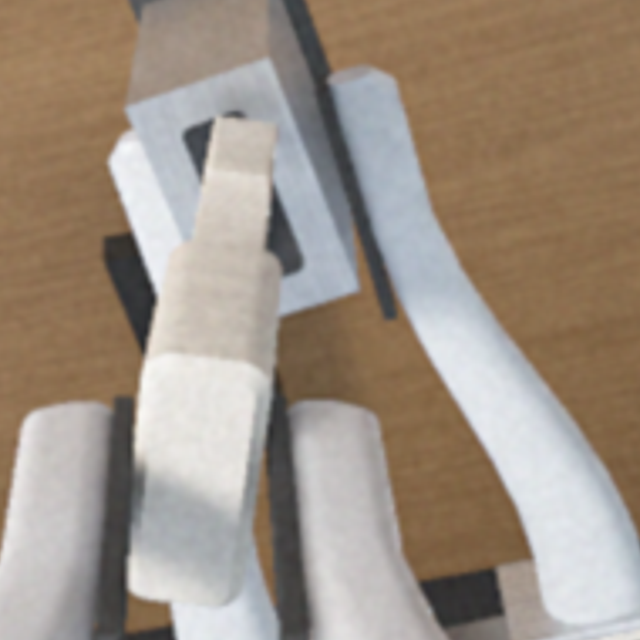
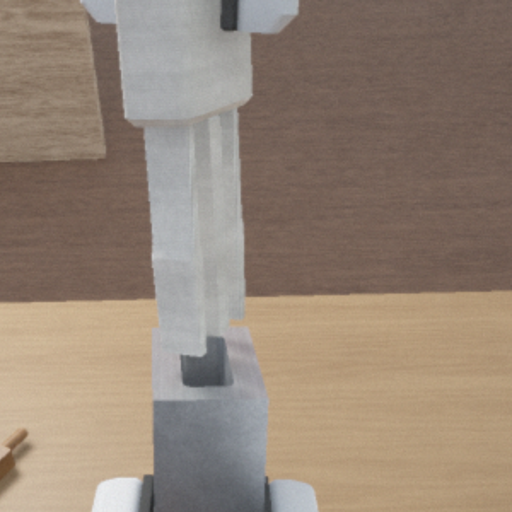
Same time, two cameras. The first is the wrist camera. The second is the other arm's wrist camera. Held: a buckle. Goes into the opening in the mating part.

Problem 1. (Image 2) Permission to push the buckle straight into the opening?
Not yet. Swing the buckle's tail end 4° to the right, pivoting on its tip. Roll it 27° anticlockwise, as seen from its tail end. Move the buckle 2.0 mm nearer to the camera. Then guide it straight in.
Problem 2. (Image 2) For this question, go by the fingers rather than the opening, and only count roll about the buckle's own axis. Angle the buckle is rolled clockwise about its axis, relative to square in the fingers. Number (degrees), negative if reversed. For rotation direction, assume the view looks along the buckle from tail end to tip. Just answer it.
+6
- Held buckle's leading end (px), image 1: [238, 195]
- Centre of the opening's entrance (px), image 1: [244, 201]
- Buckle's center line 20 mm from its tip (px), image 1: [221, 304]
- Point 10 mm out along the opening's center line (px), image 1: [244, 248]
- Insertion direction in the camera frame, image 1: [0.04, -0.44, 0.90]
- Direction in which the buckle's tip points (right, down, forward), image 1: [0.10, -0.47, 0.88]
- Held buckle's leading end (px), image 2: [205, 333]
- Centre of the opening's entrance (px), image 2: [204, 359]
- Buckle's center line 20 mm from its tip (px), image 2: [196, 181]
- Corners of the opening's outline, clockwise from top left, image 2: [178, 336], [224, 335], [235, 386], [182, 387]
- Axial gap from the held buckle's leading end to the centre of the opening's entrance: 3.0 mm
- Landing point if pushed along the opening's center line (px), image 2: [205, 354]
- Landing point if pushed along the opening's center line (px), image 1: [238, 182]
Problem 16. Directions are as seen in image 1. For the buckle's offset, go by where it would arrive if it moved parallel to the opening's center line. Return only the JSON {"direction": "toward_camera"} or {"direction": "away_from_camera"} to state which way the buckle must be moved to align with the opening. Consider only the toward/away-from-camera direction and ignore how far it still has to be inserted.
{"direction": "away_from_camera"}
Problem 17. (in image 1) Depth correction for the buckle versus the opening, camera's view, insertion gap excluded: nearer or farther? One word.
farther
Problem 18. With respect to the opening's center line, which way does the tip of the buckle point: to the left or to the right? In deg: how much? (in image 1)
3° right
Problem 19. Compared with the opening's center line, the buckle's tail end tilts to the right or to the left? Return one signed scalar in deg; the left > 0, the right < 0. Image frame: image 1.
+3
